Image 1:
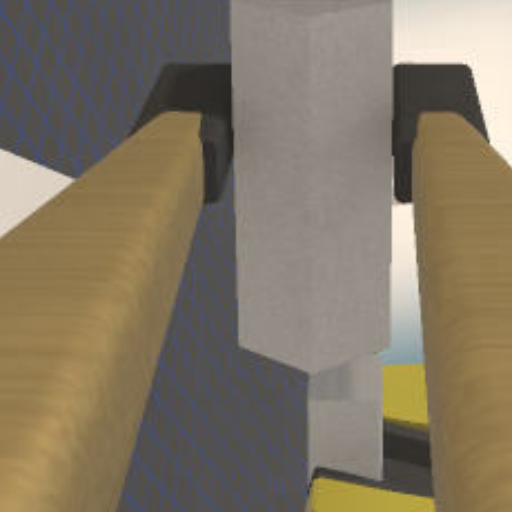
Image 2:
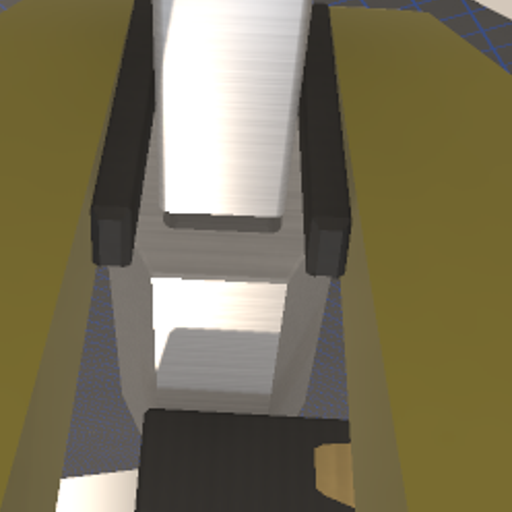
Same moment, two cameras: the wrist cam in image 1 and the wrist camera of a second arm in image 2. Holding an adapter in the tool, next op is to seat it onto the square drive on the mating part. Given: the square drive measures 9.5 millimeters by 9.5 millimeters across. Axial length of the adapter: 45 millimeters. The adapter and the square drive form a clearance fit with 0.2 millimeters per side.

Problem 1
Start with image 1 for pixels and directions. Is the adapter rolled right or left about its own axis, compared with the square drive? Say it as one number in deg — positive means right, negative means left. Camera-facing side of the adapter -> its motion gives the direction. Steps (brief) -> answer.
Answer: Across its leading end, its midline runs from (243, 322) to (389, 322)
Matched to the square drive, that would run from (243, 322) to (389, 322)
So it's rolled about 0°
=> 0
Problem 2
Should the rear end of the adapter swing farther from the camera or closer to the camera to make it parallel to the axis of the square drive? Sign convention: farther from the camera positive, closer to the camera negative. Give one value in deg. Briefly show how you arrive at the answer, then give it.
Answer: If it were straight, the adapter would be seen about 56° from end-on
It's seen about 56° from end-on
Its rear end leans 56 - 56 = 0°
=> 0
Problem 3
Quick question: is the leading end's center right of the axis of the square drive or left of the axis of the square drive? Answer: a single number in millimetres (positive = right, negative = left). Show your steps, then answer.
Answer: Leading end at (316, 322), square drive at (345, 376)
Gap along the axis ≈ 8.0 mm
Pushed straight on, it lands at (317, 377)
Its miss has a component of 28.7 px left
Scale that way ≈ 7.71 px/mm
Offset = 28.7 / 7.71 = 3.7 mm
=> -3.7
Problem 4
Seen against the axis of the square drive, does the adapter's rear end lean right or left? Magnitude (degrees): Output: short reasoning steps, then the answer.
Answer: Leading end at (316, 322)
30 mm back along its center line: (314, 104)
If it were straight, that would be at (314, 104)
The difference has a component of 0.1 px left
At about 8.18 px/mm, that's 0.1 / 8.18 = 0.0 mm
Its rear end leans asin(0.0 / 30) = 0° that way
=> 0°
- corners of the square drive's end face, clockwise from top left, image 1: (311, 353), (382, 354), (382, 401), (307, 400)
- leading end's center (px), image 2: (224, 180)
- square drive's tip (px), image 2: (224, 161)
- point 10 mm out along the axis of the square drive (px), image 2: (220, 230)
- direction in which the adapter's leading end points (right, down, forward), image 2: [0.04, -0.68, -0.73]
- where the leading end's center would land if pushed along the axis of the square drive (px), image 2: (227, 123)
